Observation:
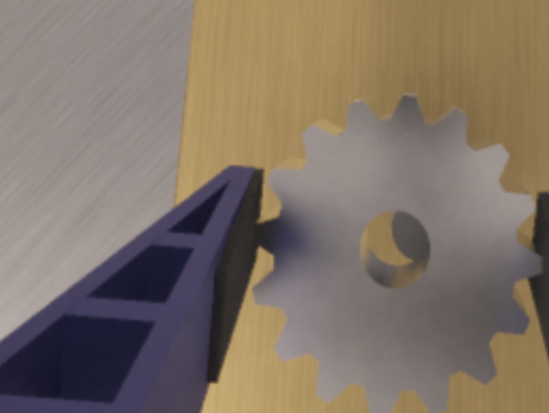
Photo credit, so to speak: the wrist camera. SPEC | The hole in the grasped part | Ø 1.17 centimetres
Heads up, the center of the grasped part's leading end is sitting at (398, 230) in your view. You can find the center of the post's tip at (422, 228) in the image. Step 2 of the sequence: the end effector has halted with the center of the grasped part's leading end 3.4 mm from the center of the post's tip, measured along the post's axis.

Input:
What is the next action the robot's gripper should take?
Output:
Tilt the grasped part's back end 3° right, pivoting on its leading end. Shift the grasped part 5 mm right. Then slide it straight on.
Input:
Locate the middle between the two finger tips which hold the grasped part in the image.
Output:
(397, 224)
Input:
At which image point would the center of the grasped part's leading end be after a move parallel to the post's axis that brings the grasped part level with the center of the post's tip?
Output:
(397, 226)
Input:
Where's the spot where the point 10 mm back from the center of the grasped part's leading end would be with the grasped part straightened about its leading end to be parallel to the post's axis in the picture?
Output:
(399, 242)
